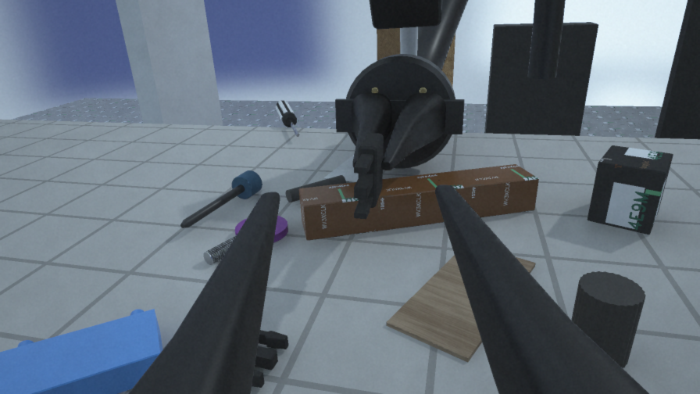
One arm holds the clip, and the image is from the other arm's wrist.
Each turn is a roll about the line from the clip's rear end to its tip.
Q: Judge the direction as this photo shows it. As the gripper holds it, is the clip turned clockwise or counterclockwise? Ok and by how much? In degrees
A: Clockwise, 2°
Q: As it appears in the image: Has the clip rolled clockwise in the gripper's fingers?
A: Yes
